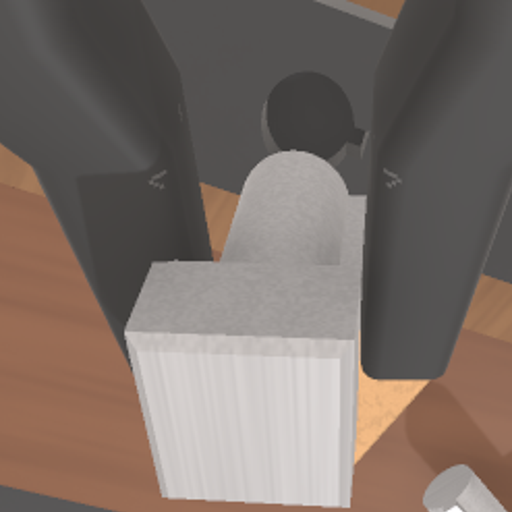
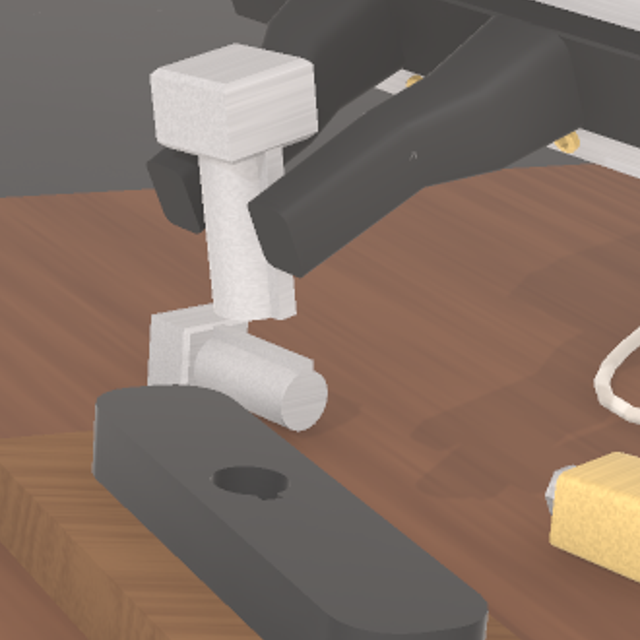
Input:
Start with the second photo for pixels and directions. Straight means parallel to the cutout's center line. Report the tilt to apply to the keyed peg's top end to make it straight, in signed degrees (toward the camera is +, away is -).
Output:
-4°

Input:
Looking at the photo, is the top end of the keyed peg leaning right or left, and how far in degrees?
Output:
Left, 9°

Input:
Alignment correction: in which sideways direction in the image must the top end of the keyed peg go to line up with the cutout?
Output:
Right

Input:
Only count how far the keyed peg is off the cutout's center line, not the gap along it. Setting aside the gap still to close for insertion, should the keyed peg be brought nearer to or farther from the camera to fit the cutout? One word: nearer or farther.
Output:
farther

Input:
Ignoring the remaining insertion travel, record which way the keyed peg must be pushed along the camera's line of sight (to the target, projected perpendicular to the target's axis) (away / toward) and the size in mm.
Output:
Away, 1.6 mm

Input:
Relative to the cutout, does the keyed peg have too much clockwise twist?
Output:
No.

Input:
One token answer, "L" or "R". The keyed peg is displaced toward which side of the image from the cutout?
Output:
L

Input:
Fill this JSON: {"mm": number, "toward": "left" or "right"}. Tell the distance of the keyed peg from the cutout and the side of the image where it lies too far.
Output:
{"mm": 1.5, "toward": "left"}

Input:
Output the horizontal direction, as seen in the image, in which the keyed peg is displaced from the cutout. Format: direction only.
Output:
left
